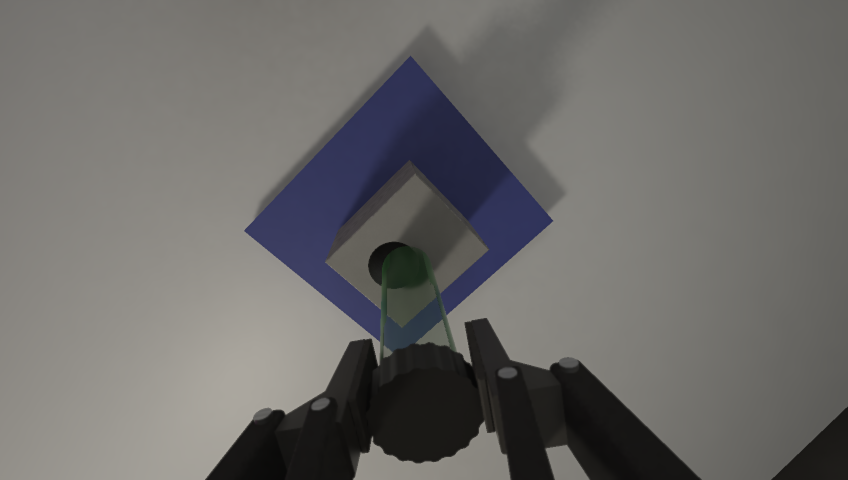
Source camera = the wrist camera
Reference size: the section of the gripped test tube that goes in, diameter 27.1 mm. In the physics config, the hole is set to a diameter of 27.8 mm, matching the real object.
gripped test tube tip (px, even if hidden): (407, 268)
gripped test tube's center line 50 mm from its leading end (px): (412, 314)
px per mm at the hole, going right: 1.8
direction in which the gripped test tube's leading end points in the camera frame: [-0.09, -0.32, 0.94]
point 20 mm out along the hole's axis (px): (394, 281)
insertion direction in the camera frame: [-0.09, -0.32, 0.94]
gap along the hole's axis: 0.2 mm
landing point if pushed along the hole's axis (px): (407, 268)
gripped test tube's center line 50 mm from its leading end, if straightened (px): (412, 314)
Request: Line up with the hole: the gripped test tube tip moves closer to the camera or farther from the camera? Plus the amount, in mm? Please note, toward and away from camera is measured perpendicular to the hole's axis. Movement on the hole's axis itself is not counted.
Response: closer, 2.4 mm
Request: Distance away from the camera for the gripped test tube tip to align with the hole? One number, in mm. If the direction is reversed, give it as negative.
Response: -2.4
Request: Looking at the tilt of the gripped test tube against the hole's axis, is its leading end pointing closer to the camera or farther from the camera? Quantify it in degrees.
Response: 0°
